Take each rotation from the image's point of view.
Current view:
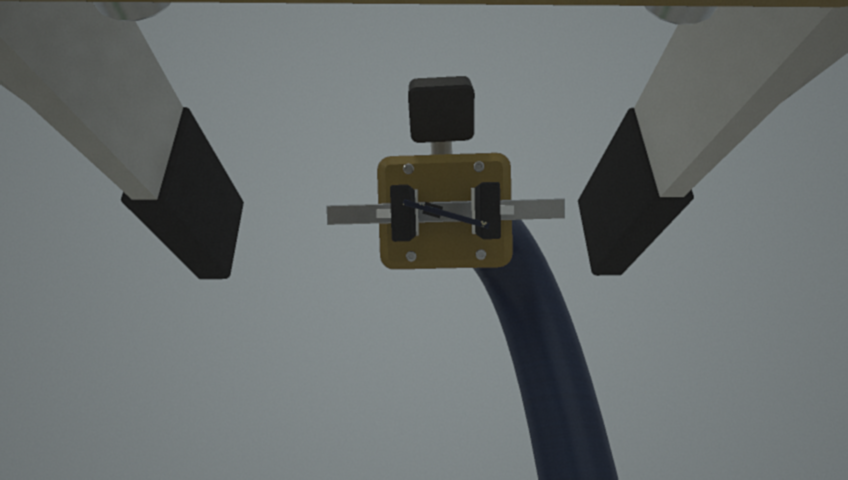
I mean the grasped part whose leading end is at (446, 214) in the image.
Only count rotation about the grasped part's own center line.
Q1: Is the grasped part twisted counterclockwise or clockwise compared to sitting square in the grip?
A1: Clockwise
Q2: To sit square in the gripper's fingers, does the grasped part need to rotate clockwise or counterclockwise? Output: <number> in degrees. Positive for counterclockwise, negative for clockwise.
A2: 17
